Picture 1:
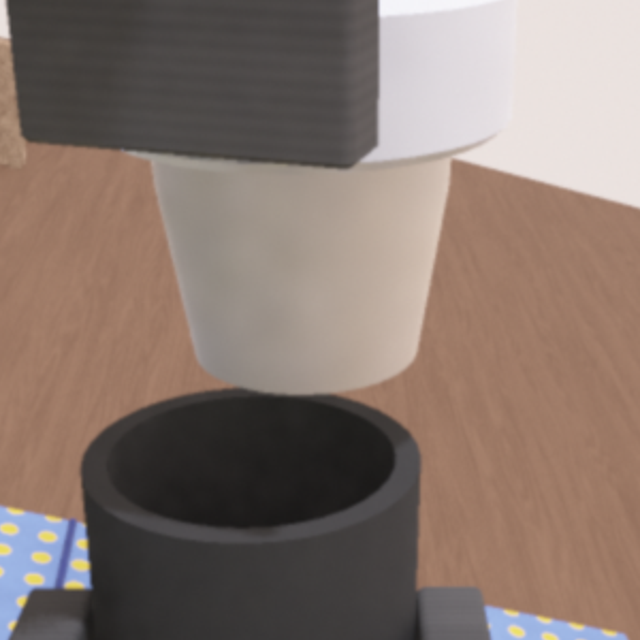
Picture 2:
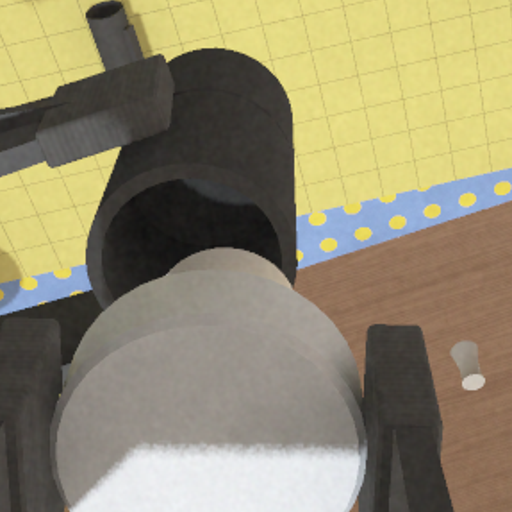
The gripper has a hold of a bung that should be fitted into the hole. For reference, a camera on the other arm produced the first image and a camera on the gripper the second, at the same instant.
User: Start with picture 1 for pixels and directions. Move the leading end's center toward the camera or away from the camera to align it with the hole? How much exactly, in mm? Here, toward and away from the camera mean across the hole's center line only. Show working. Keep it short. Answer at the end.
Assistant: Picture 1: leading end at x=306, y=348, hole at x=252, y=455
Picture 2: leading end at x=226, y=313, hole at x=192, y=261
Let g be the gap along the axis, d the offset away from picture 1's camera, and s the offset to the right in picture 1
s ≈ 5.4 mm
In picture 1 it looks 10.3 mm out along the axis: 0.89 g + 0.46 d - 0.01 s = 10.3
In picture 2 it looks 6.2 mm across the axis (right is positive): 0.86 d + 0.51 s = 6.2
Solving: g = 9.6 mm, d = 4.0 mm
=> toward, 4.0 mm
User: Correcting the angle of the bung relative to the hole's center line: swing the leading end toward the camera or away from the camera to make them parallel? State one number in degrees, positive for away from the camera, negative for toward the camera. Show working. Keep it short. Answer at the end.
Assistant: Leading end at x=306, y=348
10 mm back along its center line: x=304, y=250
If it were straight, that would be at x=306, y=249
The difference has a component of 0.3 px toward the camera
At about 3.34 px/mm, that's 0.3 / 3.34 = 0.1 mm
Its back end leans asin(0.1 / 10) = 1° that way, so its leading end points away from the camera
=> -1
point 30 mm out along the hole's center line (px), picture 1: x=244, y=150
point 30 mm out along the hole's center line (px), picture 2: x=174, y=367
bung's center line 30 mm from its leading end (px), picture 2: x=211, y=433
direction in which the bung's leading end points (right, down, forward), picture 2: [-0.02, -0.34, 0.94]
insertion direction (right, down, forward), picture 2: [-0.04, -0.35, 0.93]
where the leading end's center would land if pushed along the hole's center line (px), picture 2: x=228, y=282
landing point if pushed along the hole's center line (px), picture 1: x=307, y=436
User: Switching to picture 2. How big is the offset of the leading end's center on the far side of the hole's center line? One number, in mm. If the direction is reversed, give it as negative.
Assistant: 2.9
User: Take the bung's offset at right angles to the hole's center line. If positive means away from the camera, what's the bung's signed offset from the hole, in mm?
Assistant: +2.9 mm
